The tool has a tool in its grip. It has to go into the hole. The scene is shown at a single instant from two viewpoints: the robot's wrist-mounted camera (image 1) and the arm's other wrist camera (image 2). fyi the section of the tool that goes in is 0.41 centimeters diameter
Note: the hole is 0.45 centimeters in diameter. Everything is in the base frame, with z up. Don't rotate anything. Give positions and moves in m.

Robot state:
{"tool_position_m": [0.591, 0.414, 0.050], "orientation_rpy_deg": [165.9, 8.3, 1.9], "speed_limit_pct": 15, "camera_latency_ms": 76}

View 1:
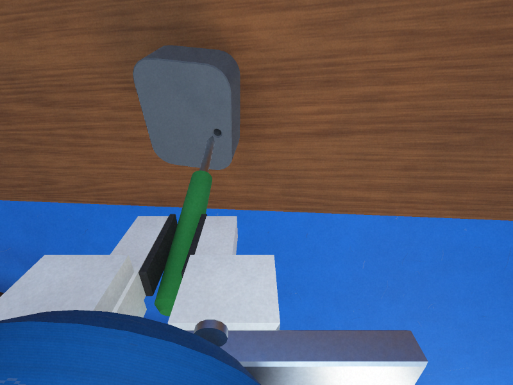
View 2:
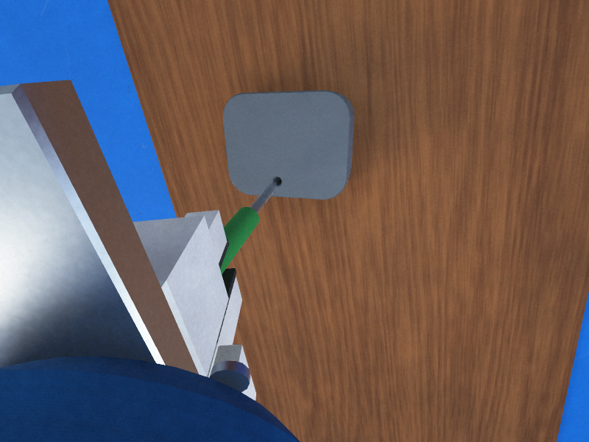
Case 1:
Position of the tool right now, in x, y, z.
[0.591, 0.414, 0.050]

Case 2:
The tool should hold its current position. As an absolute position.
[0.591, 0.414, 0.050]
